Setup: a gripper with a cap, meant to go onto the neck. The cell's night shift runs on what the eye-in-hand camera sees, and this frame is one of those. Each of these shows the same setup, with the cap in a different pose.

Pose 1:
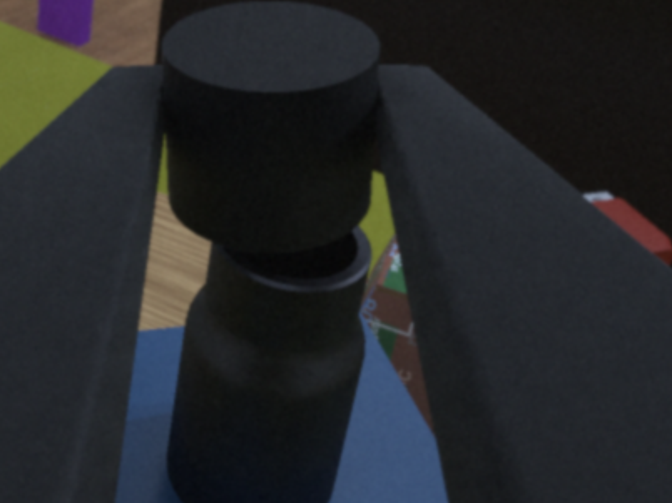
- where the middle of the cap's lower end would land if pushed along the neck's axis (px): [264, 221]
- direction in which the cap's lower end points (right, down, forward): [0.00, 0.92, 0.40]

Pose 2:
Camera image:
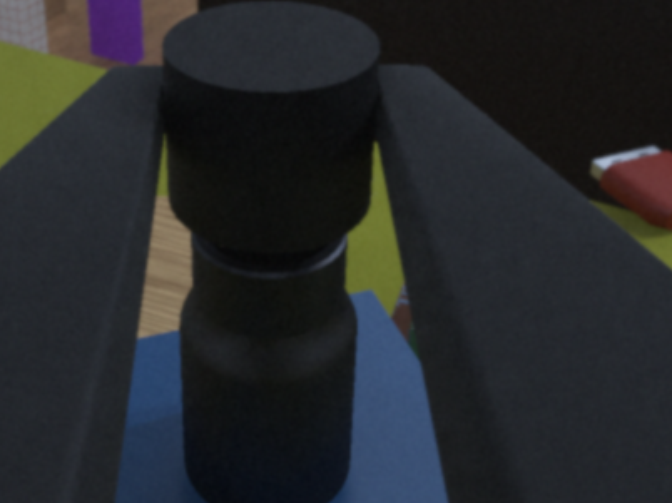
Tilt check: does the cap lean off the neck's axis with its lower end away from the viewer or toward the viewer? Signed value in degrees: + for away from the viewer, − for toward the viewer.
0
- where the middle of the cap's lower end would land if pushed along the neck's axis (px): [269, 226]
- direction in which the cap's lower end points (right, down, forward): [0.00, 0.92, 0.40]

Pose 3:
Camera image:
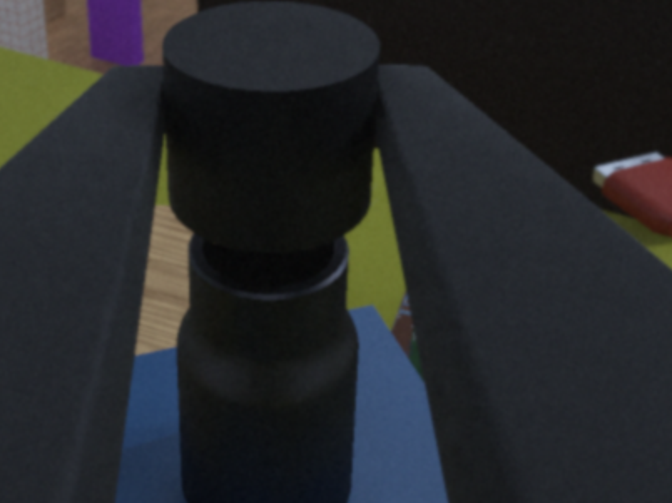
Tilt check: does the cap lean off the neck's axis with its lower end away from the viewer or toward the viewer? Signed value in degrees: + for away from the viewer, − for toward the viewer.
0
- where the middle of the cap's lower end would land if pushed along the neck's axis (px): [269, 228]
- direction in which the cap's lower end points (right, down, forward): [0.00, 0.92, 0.39]

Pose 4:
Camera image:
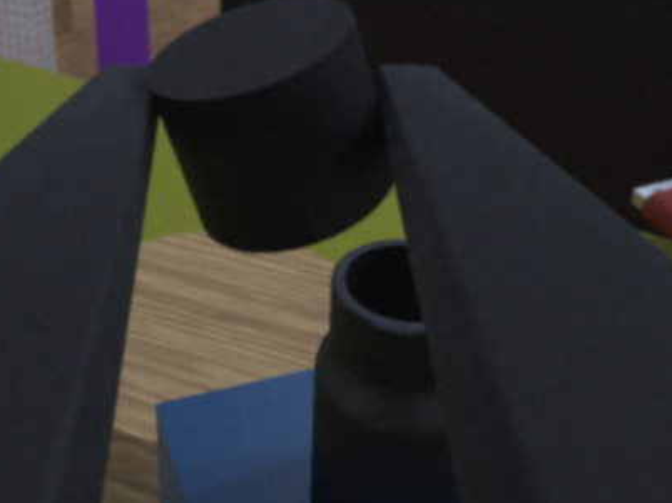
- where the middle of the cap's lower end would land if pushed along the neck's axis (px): [296, 288]
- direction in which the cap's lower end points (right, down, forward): [0.30, 0.88, 0.36]

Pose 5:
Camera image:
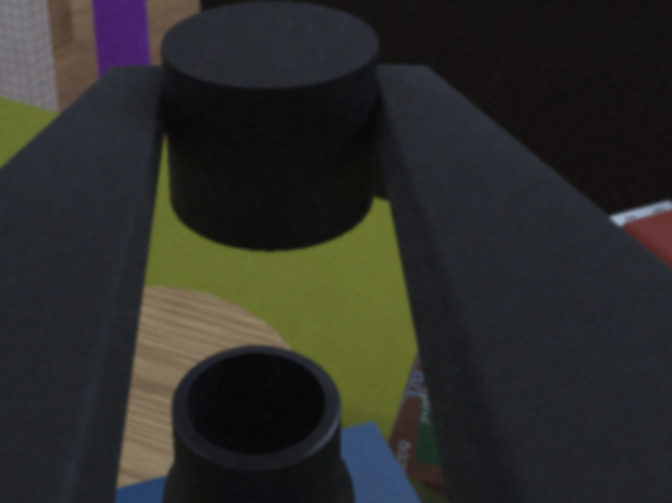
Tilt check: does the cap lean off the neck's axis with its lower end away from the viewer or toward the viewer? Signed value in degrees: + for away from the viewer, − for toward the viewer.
0
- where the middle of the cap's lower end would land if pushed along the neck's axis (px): [273, 314]
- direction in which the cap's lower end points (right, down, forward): [0.02, 0.92, 0.38]

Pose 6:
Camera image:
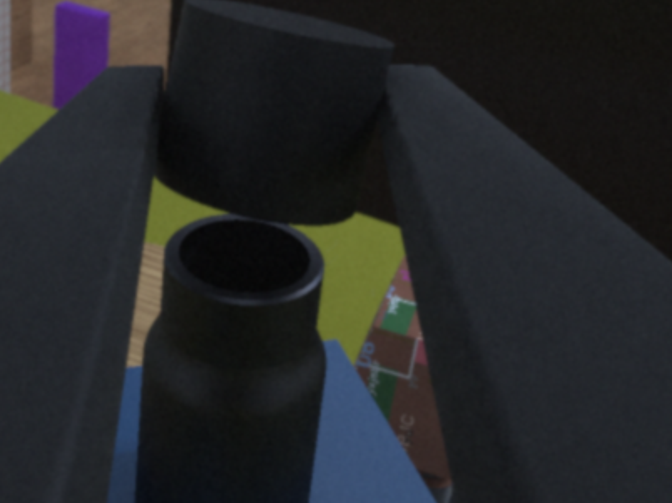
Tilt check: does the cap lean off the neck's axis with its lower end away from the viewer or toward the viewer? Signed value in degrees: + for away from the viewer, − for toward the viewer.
-14
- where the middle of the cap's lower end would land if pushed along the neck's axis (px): [246, 253]
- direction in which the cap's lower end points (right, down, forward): [-0.21, 0.97, 0.10]

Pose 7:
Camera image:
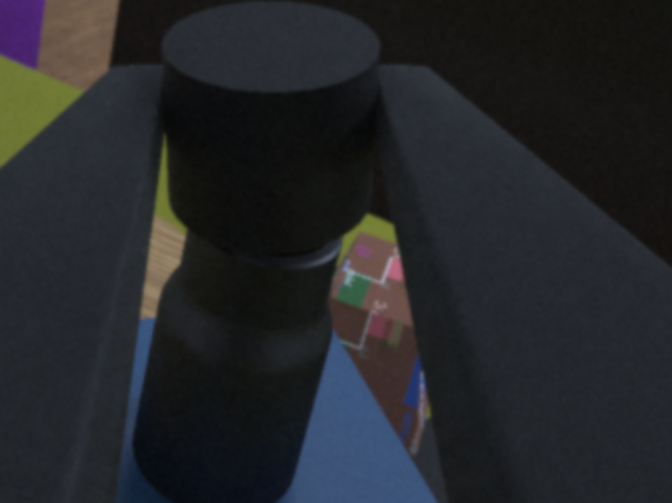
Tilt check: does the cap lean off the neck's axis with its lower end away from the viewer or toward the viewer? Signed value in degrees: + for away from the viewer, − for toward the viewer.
4
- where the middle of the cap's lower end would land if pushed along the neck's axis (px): [261, 227]
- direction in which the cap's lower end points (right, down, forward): [0.00, 0.92, 0.40]

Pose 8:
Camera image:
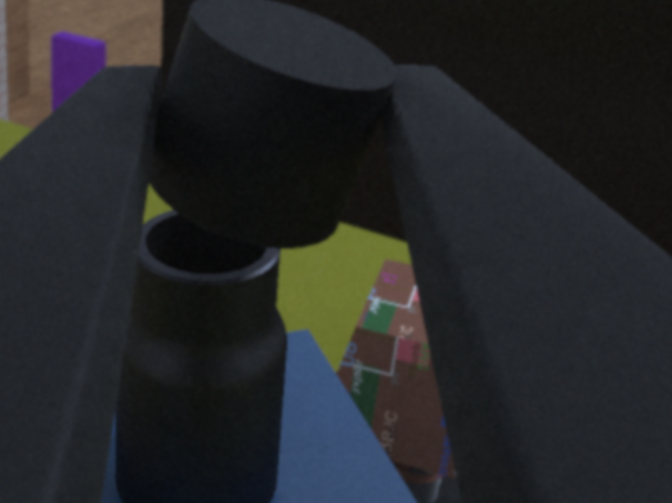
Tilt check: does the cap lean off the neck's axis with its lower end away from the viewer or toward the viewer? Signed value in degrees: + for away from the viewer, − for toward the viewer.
1
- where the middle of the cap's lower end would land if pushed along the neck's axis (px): [236, 272]
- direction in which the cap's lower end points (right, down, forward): [-0.30, 0.90, 0.31]
